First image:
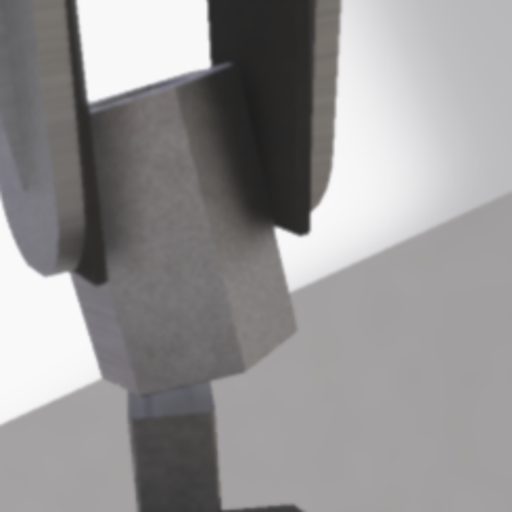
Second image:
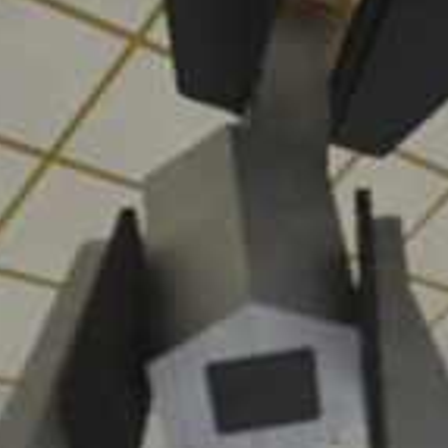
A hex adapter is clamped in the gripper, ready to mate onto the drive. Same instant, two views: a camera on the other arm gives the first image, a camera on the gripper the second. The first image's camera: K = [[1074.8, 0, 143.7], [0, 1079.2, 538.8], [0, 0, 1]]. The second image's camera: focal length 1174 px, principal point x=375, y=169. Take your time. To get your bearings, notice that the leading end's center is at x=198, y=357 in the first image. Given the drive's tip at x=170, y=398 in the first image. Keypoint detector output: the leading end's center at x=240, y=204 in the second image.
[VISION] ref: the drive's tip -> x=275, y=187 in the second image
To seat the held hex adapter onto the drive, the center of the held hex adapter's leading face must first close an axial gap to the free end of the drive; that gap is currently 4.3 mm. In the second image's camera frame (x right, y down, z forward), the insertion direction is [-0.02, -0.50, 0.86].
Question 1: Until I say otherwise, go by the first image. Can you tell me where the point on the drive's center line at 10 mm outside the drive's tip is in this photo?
x=162, y=310
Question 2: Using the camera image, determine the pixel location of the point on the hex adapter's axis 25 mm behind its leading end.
x=134, y=121
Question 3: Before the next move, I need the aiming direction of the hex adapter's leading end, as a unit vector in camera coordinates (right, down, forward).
[0.27, 0.87, 0.42]
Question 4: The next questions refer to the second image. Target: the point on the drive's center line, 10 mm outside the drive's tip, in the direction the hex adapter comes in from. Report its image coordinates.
x=269, y=237
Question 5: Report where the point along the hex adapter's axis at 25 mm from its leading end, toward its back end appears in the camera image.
x=262, y=372
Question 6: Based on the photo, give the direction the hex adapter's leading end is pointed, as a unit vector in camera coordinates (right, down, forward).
[-0.17, -0.59, 0.79]
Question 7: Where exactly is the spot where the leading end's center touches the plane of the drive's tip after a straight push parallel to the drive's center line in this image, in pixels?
x=243, y=183
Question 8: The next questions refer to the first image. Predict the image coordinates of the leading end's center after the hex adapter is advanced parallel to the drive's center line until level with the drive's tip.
x=201, y=393
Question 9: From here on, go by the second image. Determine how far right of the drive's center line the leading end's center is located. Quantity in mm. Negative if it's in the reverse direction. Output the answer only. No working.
-3.6
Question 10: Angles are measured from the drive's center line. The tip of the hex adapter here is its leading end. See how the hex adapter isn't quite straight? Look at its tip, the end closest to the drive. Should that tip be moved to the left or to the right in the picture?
Right
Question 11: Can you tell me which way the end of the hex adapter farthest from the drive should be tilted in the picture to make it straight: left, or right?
Left
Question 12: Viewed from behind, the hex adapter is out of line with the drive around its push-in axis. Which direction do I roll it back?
Clockwise
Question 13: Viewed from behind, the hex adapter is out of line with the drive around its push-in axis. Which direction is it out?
Counterclockwise
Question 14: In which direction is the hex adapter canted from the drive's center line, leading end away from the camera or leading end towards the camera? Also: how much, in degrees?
towards, 5°
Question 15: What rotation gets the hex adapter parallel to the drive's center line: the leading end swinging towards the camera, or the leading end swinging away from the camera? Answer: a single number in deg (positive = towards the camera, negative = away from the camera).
-5
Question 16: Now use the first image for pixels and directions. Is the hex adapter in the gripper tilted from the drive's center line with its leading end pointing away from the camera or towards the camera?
towards
